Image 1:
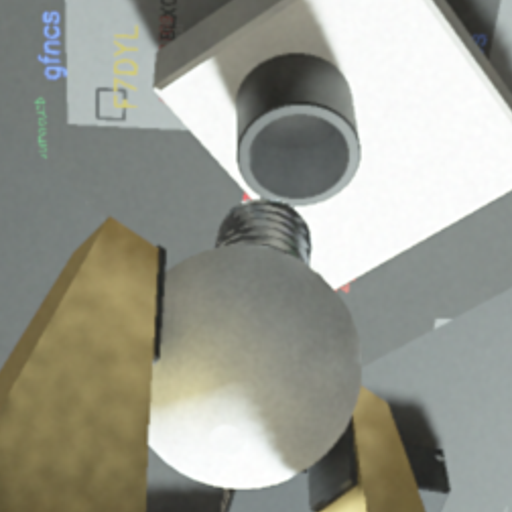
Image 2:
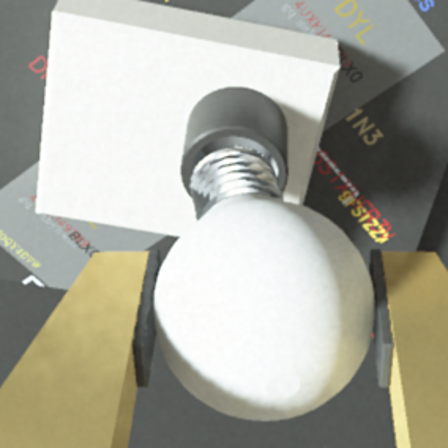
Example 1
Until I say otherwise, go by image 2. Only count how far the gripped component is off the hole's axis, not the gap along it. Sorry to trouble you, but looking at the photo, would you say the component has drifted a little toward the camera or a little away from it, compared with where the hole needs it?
toward
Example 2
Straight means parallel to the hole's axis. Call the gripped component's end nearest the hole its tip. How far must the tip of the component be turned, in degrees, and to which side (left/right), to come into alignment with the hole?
10 degrees, right
